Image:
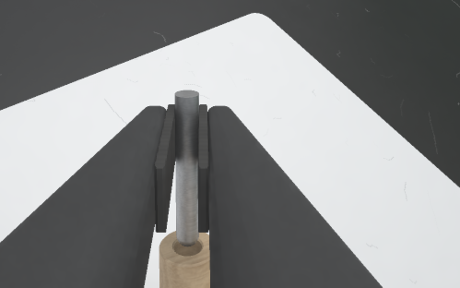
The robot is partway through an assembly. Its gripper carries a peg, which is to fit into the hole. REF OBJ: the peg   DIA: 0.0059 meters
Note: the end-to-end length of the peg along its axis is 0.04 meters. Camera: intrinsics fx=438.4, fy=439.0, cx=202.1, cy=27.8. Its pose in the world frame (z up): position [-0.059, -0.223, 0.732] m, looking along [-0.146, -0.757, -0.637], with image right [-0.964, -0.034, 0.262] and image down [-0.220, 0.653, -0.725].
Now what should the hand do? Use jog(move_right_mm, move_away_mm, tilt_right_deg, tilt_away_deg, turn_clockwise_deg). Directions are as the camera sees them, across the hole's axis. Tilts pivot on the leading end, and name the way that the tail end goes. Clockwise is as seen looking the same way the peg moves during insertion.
jog(0.0, -0.3, 0, 0, 0)
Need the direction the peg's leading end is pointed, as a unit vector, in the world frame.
[-0.24, 0.52, -0.82]
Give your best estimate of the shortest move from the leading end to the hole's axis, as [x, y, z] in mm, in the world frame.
[0.0, 0.3, 0.2]
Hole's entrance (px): (187, 245)
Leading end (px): (187, 244)
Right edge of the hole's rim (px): (201, 245)
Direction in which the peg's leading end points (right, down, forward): [0.00, 0.99, 0.17]
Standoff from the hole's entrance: 0.2 mm
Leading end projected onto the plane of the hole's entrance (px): (187, 244)
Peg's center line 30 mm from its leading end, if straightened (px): (187, 132)
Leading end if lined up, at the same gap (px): (187, 244)
